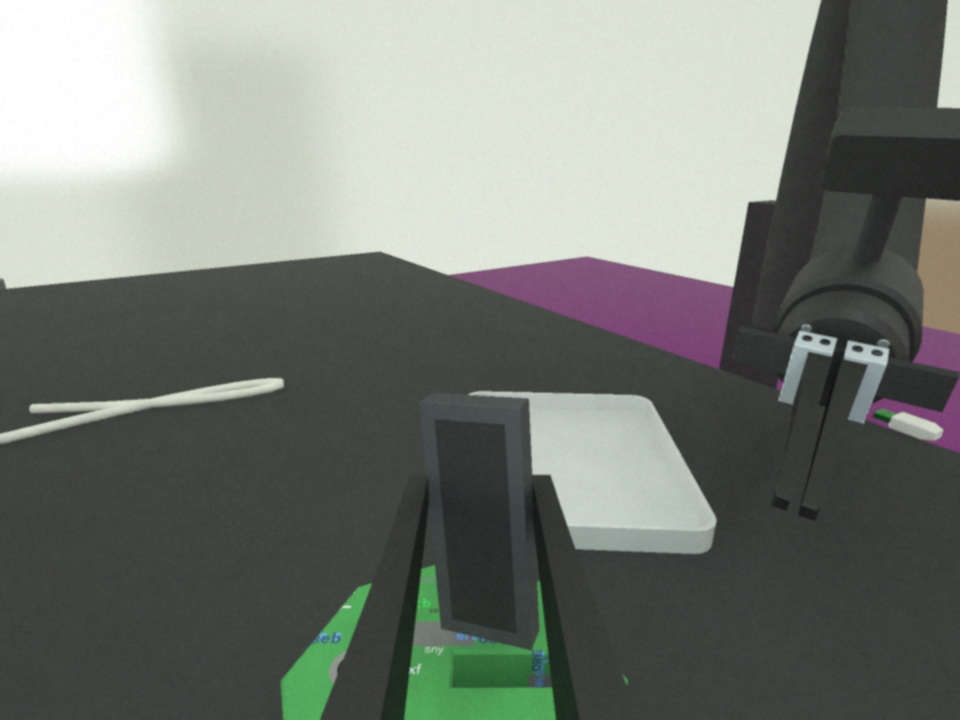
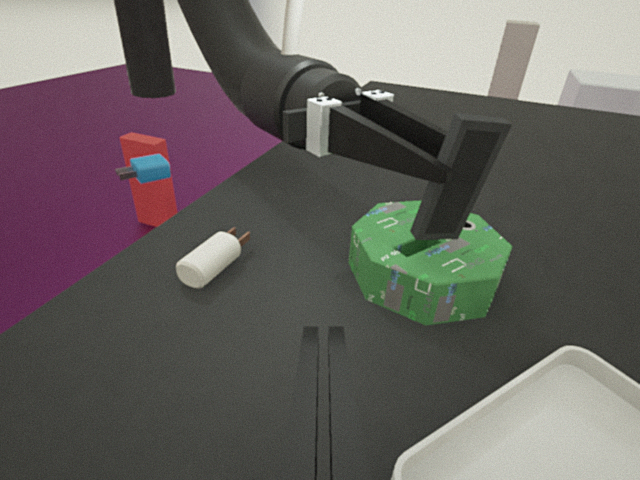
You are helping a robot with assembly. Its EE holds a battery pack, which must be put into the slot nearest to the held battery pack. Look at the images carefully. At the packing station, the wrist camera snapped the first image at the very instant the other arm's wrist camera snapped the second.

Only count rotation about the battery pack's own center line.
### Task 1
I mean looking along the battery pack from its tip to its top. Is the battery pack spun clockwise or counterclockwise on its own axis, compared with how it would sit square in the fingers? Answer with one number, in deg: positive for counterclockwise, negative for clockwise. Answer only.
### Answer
21
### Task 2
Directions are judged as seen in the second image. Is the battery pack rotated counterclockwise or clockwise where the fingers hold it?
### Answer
clockwise
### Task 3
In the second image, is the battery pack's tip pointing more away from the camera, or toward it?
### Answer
away
